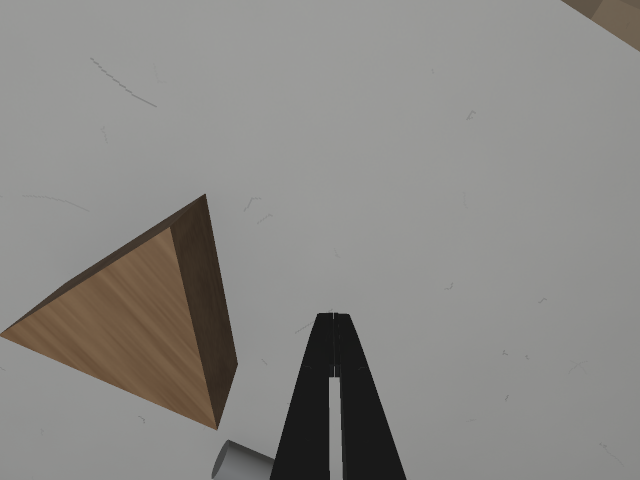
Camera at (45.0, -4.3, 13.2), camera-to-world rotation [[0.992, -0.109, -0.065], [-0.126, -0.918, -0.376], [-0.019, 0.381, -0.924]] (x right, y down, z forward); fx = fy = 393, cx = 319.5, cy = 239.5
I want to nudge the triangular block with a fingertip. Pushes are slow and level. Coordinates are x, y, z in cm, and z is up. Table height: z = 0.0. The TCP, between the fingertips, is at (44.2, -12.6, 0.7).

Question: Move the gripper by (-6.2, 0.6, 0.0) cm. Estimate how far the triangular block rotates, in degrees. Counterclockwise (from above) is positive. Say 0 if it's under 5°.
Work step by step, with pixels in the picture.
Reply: The push goes from (333, 317) to (167, 320).
In the picture, it goes mostly left.
The center of mass is at (152, 309). Projected to the push's height, it's at (163, 294).
The push's line passes below the center of mass.
Pushing left, below the center of mass, turns it clockwise.
Answer: -32
